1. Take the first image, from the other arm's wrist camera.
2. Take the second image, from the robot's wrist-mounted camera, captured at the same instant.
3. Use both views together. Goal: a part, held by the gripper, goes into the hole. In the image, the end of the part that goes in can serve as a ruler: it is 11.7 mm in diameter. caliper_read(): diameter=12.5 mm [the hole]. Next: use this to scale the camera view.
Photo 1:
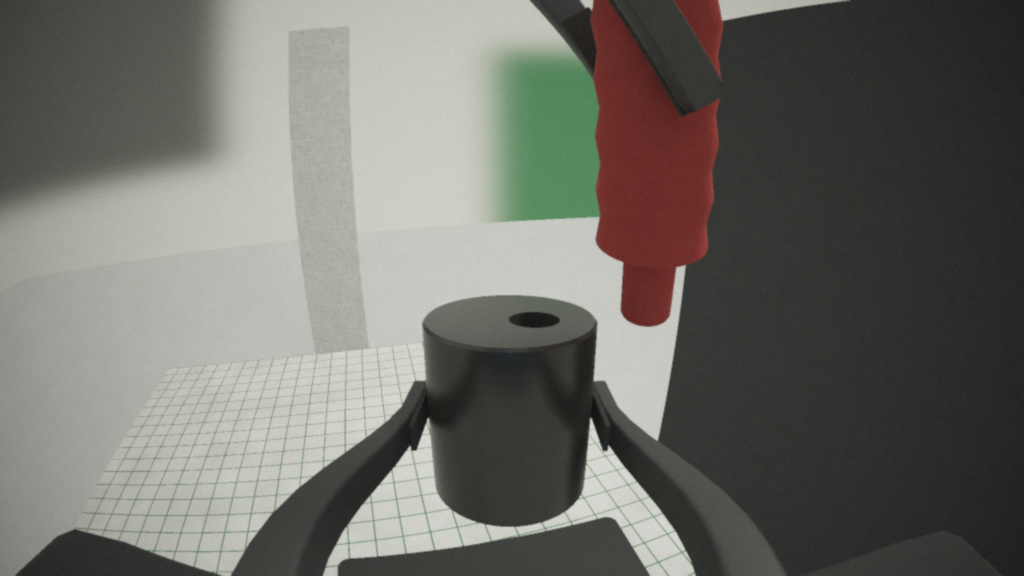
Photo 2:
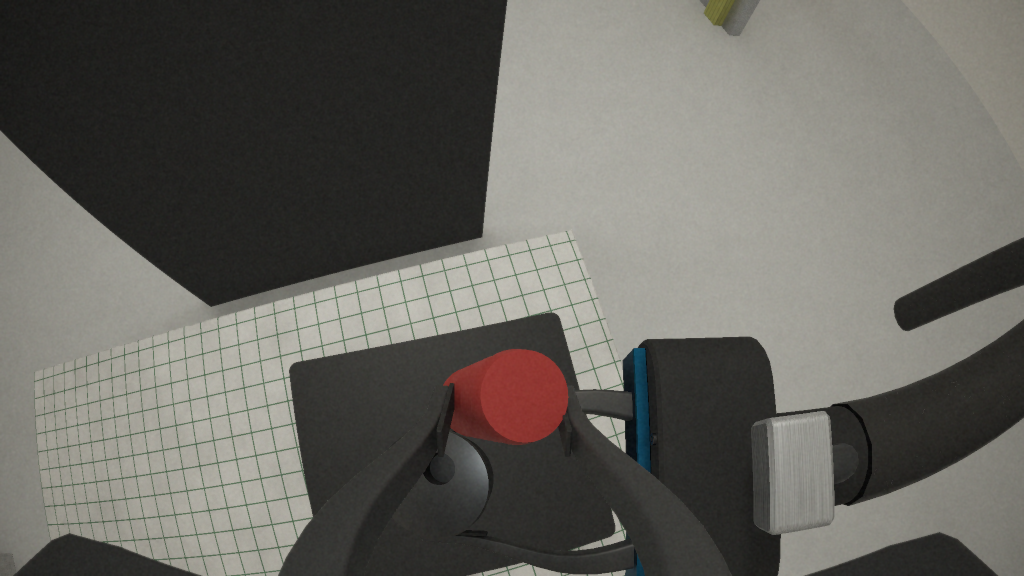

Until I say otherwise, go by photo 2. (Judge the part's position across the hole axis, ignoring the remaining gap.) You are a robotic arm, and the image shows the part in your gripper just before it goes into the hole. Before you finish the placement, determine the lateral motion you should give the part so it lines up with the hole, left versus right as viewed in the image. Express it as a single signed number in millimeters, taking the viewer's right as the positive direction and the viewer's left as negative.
-8.9 mm

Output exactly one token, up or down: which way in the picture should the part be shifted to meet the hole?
down

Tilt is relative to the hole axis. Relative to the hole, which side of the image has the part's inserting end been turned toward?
Left

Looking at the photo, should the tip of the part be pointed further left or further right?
It should be pointed further right.

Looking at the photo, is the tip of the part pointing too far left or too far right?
It's pointing too far left.

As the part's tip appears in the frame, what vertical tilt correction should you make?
Tip tilted down

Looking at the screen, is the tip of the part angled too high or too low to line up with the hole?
Too high
